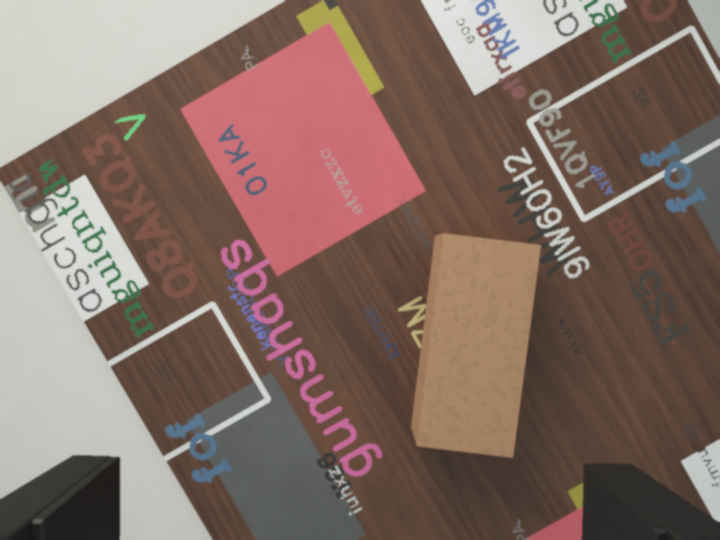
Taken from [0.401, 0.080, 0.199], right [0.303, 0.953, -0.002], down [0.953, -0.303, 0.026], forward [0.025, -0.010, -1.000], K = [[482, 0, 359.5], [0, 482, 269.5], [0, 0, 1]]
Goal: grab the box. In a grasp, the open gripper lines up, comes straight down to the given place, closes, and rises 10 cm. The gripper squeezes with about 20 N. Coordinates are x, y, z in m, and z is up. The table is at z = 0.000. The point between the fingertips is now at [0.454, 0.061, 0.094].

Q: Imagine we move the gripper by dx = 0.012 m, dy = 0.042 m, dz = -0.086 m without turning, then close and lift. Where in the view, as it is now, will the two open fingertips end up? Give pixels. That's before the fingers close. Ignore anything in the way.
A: [336, 392] and [592, 396]

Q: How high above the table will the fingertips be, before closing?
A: 0.008 m

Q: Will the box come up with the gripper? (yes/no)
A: yes

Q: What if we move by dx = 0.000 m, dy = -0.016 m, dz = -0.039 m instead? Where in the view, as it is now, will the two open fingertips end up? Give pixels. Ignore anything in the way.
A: [134, 456] and [472, 461]

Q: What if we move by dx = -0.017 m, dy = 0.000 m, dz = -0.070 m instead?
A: [201, 365] and [480, 369]

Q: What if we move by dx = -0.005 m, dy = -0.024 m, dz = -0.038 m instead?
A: [102, 451] and [442, 456]

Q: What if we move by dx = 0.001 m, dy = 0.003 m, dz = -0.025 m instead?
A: [178, 459] and [551, 465]

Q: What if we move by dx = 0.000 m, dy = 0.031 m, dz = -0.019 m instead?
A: [271, 433] and [663, 439]

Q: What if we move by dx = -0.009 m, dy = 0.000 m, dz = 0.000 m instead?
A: [107, 467] and [568, 474]
